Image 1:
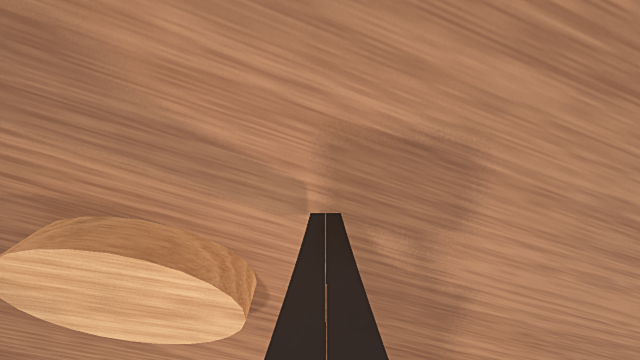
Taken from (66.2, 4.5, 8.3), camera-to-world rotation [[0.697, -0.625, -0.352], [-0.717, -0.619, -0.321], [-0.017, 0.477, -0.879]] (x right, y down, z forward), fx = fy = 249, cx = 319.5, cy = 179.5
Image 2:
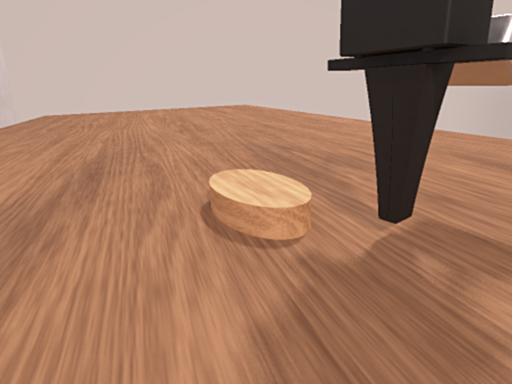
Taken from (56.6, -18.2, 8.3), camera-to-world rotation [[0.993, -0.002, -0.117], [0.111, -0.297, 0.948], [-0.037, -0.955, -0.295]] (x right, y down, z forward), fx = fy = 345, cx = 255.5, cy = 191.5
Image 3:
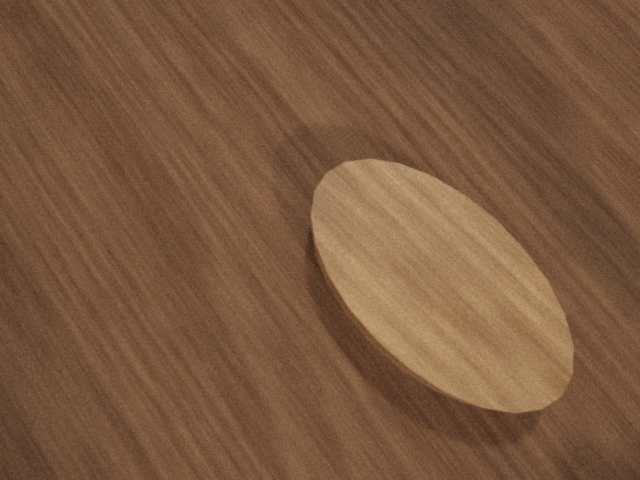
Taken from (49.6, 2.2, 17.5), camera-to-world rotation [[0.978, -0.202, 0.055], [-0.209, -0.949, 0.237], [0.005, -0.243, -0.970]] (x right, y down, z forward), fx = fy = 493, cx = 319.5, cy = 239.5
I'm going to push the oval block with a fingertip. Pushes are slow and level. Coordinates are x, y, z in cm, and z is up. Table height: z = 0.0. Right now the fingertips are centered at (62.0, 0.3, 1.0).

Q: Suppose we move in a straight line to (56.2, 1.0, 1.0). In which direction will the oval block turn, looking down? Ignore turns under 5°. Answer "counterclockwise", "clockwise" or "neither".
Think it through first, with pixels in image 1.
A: The push goes from (325, 228) to (223, 291).
In image 1, it goes mostly left.
The center of mass is at (136, 283).
The push's line passes below the center of mass.
Pushing left, below the center of mass, turns it clockwise.
Answer: clockwise

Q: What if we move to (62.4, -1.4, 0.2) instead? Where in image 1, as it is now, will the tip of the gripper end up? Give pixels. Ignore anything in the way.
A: (360, 233)

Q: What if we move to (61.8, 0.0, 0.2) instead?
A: (327, 222)
